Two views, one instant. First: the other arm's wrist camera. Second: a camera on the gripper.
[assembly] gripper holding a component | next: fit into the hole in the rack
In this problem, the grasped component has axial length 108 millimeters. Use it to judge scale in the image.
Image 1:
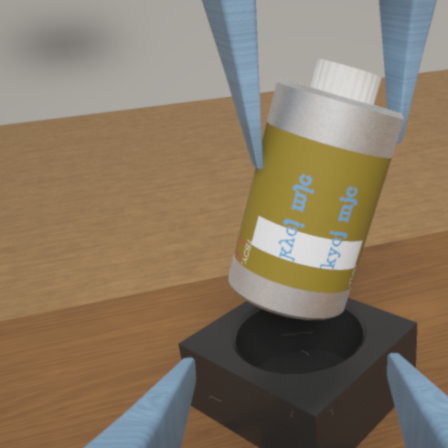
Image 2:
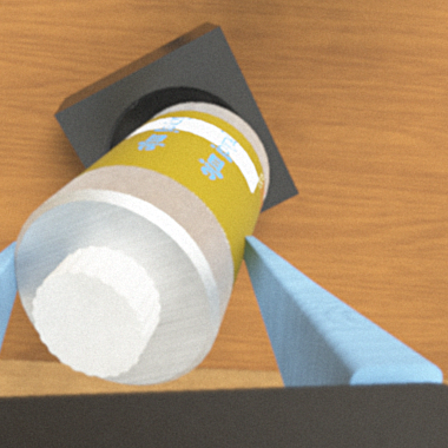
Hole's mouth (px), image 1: (298, 330)
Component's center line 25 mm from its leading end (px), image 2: (183, 191)
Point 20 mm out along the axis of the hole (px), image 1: (296, 297)
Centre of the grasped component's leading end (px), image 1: (286, 294)
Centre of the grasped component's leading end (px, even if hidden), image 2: (199, 168)
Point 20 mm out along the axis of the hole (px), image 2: (182, 173)
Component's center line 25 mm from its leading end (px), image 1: (299, 246)
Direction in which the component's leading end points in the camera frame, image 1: [-0.27, 0.92, 0.28]
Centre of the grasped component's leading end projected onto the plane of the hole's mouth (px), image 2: (192, 151)
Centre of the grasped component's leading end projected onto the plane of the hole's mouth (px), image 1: (289, 338)
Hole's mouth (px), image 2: (178, 160)
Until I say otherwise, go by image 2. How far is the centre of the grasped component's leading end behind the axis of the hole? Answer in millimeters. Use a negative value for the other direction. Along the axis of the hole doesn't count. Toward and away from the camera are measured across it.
-1.7
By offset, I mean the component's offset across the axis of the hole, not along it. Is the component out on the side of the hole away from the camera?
No
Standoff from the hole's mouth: 25.8 mm
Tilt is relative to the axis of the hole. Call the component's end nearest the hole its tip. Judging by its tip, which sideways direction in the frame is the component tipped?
Right
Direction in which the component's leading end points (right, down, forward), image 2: [0.33, -0.32, 0.89]
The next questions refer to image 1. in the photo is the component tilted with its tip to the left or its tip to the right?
left
